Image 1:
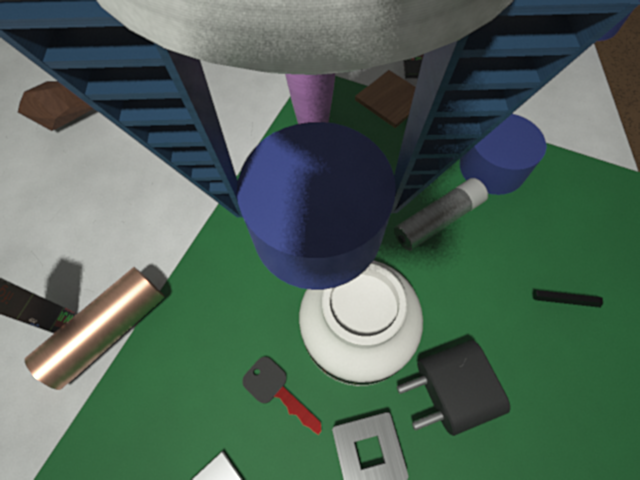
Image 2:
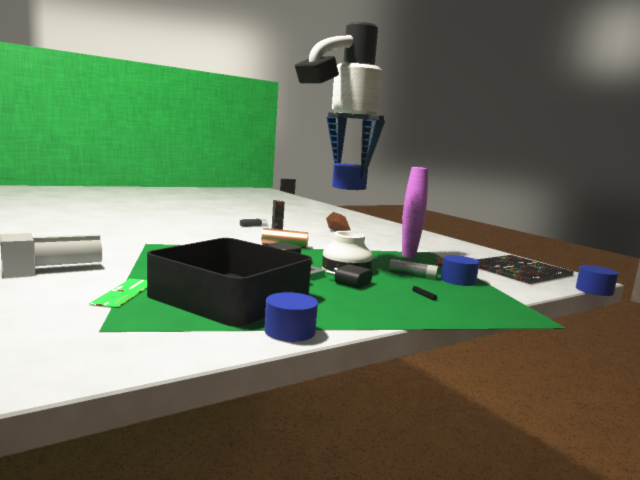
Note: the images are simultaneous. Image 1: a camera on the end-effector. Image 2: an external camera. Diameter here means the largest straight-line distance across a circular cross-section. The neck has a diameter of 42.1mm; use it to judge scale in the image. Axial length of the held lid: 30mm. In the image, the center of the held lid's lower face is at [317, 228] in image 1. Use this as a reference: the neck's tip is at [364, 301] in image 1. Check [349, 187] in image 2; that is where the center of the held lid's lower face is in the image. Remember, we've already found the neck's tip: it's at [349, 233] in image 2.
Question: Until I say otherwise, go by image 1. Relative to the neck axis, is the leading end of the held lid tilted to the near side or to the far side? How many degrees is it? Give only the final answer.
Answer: 2° to the far side
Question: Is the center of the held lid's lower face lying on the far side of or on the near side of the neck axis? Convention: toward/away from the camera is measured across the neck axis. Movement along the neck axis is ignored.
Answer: Far side
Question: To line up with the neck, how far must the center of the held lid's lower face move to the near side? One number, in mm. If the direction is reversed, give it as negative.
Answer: 7.4
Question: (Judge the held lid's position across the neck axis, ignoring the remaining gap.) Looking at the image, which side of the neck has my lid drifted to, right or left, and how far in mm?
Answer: Left, 21.9 mm
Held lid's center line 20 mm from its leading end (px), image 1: [316, 201]
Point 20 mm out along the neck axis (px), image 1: [367, 288]
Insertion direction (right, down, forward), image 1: [0.03, 0.43, 0.90]
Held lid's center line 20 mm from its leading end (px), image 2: [350, 172]
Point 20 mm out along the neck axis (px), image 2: [351, 219]
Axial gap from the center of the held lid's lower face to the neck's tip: 60.4 mm
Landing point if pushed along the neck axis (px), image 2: [345, 230]
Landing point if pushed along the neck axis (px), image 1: [321, 283]
